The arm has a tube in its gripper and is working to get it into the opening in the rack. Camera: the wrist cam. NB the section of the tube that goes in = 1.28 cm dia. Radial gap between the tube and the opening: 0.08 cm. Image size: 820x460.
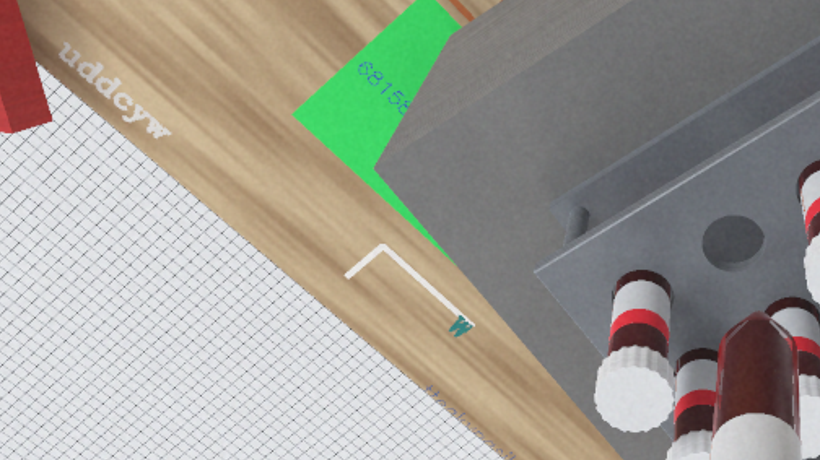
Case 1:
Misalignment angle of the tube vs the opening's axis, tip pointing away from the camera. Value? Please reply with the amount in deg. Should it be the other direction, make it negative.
0

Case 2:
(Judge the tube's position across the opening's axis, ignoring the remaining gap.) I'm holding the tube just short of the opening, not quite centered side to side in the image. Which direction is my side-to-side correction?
Leftward.

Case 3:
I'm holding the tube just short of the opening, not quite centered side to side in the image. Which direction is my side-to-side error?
Rightward.

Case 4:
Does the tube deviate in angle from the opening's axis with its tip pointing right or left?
Right

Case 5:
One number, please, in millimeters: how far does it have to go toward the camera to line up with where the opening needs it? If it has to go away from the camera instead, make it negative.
-21.3 mm
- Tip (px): (758, 319)
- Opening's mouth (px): (733, 243)
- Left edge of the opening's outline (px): (702, 245)
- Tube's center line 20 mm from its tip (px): (757, 381)
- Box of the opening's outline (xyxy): [702, 215, 765, 271]
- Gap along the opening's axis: 73.4 mm
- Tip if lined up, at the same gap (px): (743, 424)
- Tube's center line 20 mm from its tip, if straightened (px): (764, 381)
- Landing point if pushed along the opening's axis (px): (745, 155)
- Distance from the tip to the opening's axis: 21.7 mm
